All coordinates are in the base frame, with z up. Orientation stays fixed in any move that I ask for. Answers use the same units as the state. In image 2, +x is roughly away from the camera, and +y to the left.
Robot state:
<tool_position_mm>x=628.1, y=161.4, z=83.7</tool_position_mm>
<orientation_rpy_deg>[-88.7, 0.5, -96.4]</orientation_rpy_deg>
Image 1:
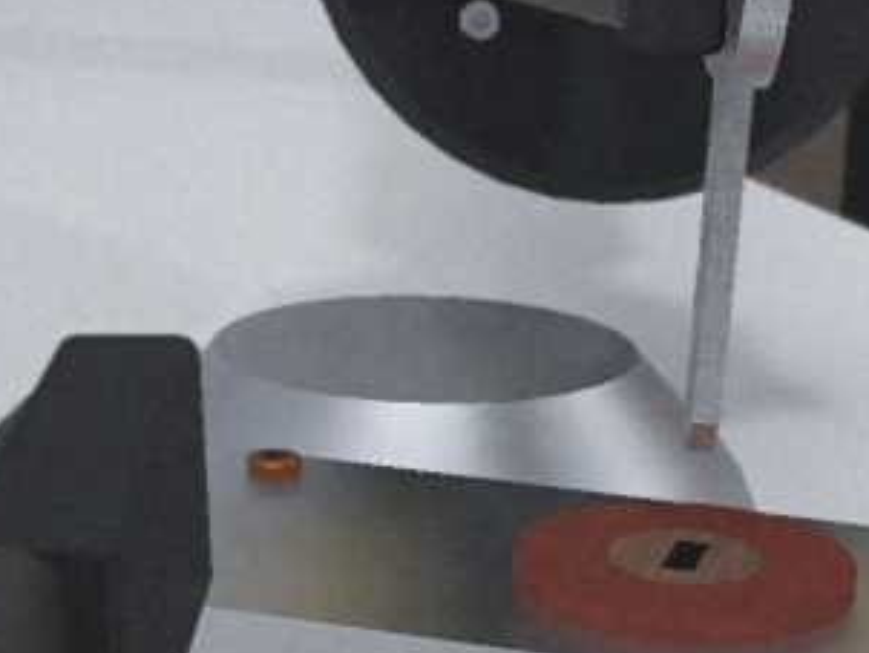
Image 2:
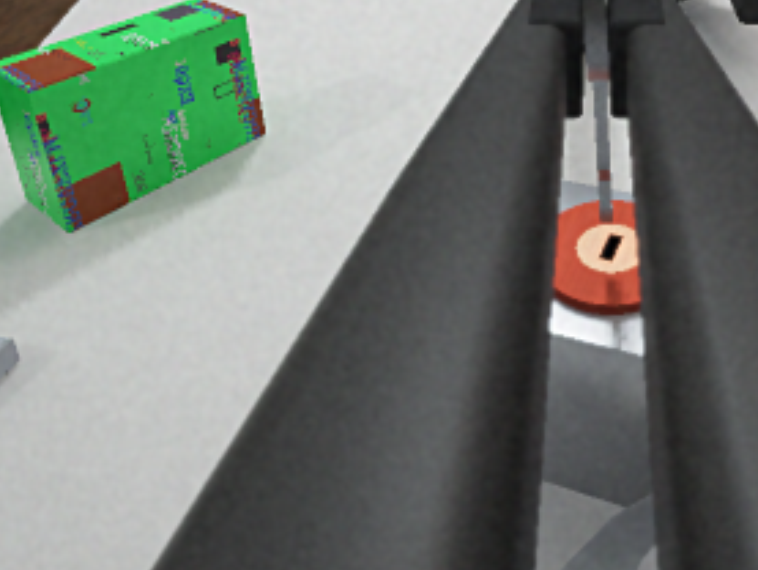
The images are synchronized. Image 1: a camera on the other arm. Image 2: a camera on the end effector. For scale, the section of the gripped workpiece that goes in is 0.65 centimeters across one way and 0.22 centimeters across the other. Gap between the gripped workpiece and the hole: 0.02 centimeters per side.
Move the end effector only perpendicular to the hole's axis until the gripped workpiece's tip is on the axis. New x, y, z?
x=630.7, y=160.3, z=83.7
